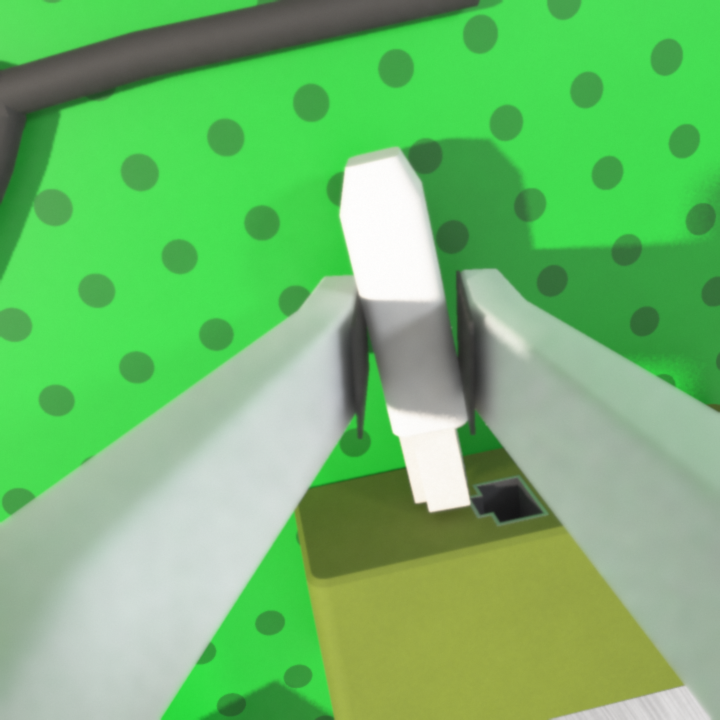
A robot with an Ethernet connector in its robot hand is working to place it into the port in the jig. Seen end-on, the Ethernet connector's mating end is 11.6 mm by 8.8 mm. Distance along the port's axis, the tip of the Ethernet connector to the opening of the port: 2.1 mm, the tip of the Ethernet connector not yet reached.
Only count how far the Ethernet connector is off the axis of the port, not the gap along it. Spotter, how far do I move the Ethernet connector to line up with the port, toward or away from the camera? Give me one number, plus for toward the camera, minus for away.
+1.0 mm
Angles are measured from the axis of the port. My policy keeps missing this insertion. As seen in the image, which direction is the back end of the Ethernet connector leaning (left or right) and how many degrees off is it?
Left, 4.9 degrees
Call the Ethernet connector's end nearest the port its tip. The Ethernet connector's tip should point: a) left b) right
a
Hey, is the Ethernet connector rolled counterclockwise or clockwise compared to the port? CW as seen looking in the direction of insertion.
Clockwise
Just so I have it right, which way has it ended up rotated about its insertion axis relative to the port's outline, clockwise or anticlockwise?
Clockwise
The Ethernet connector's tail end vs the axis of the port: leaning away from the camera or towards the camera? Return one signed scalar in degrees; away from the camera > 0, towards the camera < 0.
-1.1
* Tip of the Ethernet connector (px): (448, 490)
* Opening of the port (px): (509, 499)
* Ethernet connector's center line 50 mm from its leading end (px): (381, 197)
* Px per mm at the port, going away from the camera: 3.2
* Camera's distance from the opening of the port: 13.8 cm
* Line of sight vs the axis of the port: 58.6°
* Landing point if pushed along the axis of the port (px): (449, 501)
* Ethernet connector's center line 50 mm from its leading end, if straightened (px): (411, 190)
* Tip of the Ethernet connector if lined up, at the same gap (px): (508, 488)
